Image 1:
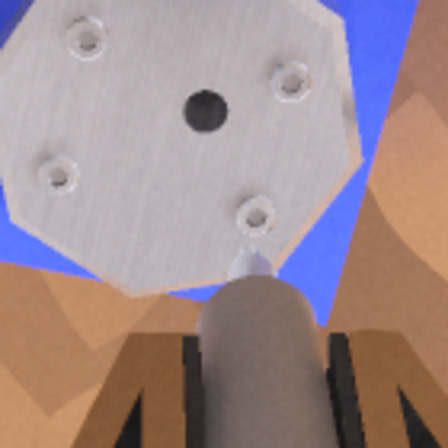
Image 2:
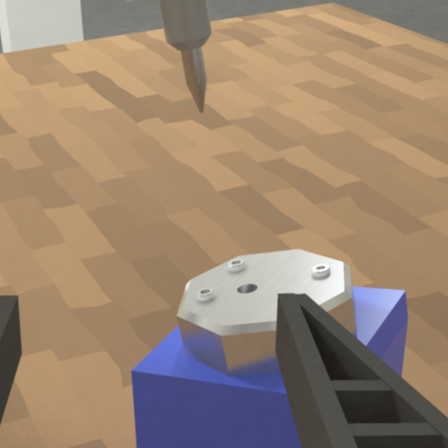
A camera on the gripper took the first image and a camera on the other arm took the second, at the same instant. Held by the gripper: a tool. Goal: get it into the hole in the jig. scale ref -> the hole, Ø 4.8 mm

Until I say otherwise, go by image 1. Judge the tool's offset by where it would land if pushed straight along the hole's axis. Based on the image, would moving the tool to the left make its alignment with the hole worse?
No
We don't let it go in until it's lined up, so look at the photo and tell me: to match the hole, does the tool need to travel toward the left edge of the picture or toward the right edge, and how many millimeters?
Toward the left edge, 2.7 mm
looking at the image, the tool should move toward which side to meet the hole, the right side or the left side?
the left side
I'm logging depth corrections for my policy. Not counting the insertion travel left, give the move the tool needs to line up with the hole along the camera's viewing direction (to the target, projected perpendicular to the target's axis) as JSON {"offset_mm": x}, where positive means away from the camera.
{"offset_mm": 1.6}
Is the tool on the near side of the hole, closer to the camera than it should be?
Yes
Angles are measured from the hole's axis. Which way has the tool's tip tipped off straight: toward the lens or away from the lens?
Toward the lens, by 2°.
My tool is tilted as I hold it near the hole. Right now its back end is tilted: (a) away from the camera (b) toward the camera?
a
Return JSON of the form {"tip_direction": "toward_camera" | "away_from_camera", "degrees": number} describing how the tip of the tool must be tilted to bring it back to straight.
{"tip_direction": "away_from_camera", "degrees": 2}
